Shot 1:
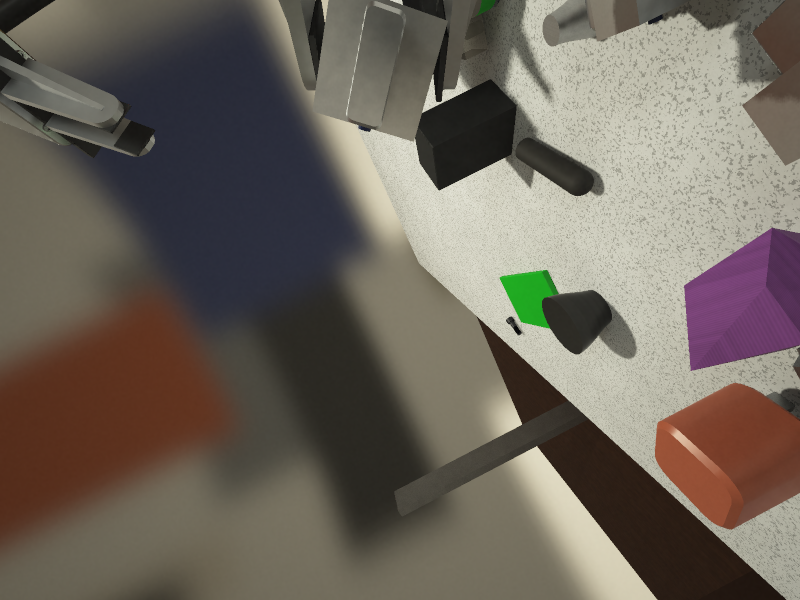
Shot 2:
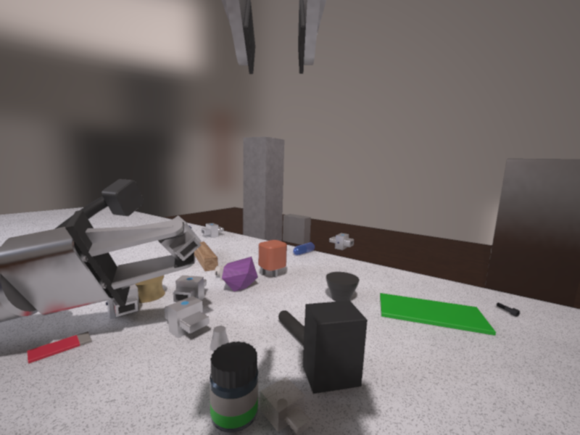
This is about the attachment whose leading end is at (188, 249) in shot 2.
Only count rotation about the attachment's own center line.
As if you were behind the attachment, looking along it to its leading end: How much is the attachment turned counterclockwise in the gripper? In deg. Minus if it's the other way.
-16.0

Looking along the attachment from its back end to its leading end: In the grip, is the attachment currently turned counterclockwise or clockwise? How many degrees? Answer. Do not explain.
clockwise, 16.0 deg

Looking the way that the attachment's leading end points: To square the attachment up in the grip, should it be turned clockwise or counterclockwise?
counterclockwise
